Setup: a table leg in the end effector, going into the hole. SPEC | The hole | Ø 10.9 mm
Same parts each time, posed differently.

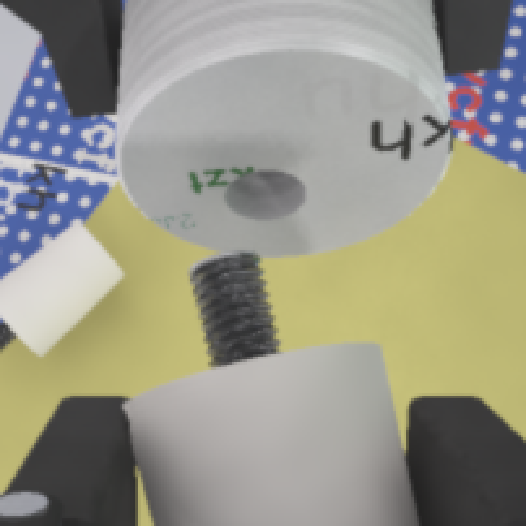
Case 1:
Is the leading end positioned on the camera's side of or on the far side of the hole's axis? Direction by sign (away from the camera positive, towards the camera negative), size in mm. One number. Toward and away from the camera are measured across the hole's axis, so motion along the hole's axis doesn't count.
2.5
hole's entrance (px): [265, 196]
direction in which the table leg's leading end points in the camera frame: [-0.22, -0.96, 0.19]

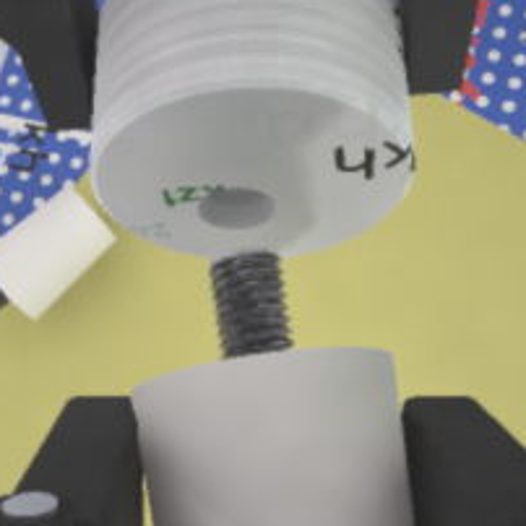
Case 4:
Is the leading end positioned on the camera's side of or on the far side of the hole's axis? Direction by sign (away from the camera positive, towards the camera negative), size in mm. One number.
-1.8
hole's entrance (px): [236, 209]
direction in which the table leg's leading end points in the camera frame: [-0.13, -0.97, 0.21]

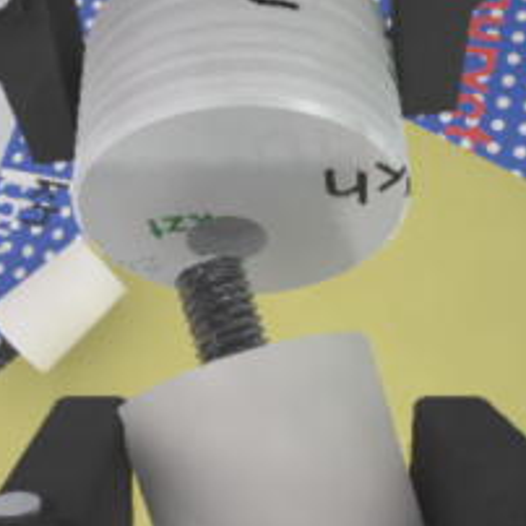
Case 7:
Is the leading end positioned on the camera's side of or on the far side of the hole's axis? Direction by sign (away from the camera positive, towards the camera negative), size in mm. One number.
1.5
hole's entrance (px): [226, 239]
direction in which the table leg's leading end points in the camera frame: [-0.29, -0.93, 0.23]

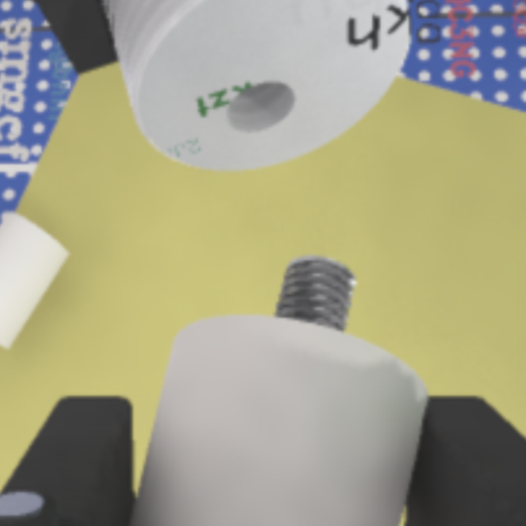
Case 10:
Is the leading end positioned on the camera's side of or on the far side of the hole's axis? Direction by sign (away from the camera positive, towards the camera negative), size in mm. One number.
0.1
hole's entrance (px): [260, 107]
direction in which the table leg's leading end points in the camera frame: [0.25, -0.89, 0.39]
